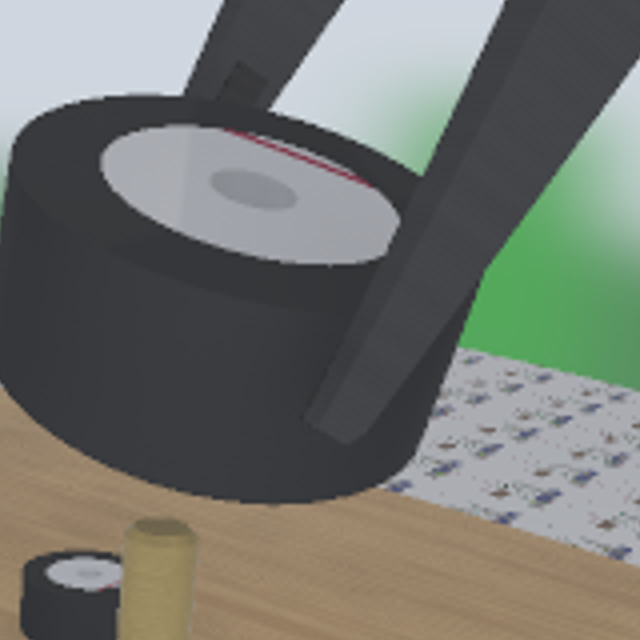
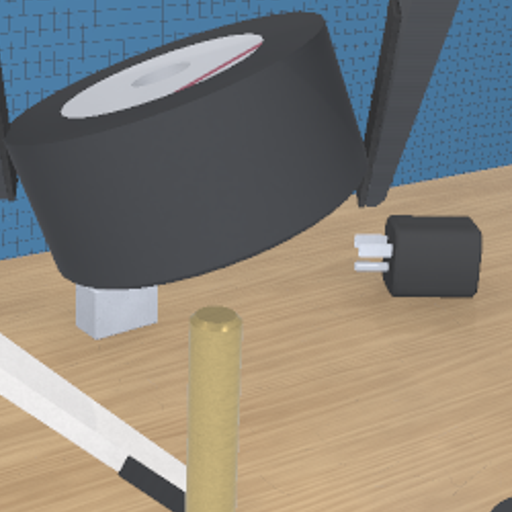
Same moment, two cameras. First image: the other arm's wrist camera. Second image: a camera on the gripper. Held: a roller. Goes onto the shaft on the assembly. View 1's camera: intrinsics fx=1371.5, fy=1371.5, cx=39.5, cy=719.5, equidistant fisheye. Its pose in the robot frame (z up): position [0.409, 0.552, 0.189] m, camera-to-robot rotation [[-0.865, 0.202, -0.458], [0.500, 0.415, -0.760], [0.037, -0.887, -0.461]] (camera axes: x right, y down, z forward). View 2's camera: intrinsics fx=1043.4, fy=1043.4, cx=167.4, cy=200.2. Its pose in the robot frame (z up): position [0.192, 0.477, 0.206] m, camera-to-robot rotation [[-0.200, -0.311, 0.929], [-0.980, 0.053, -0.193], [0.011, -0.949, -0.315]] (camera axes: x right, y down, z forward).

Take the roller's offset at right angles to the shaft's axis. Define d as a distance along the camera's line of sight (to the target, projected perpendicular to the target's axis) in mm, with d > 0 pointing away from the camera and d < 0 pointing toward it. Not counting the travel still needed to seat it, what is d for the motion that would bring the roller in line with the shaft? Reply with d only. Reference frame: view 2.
3.3
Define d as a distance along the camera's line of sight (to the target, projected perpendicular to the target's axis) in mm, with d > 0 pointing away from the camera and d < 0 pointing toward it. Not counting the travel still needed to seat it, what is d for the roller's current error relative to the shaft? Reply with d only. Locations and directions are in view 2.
-3.3
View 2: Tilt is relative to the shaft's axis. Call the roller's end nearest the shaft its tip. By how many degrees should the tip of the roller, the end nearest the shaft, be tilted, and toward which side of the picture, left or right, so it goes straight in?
20° to the left
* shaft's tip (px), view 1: (162, 526)
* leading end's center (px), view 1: (207, 369)
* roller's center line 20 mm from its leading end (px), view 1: (252, 194)
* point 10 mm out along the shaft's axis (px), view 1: (168, 435)
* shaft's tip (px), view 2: (216, 314)
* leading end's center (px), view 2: (211, 211)
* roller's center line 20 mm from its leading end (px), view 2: (162, 78)
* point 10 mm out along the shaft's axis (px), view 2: (217, 251)
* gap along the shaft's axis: 17.2 mm
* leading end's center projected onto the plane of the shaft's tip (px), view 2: (208, 323)
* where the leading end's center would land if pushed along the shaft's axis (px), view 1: (194, 528)
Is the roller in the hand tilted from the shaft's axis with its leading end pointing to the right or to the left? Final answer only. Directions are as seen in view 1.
left
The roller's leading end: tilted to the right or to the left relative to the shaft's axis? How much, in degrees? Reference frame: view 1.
left, 8°
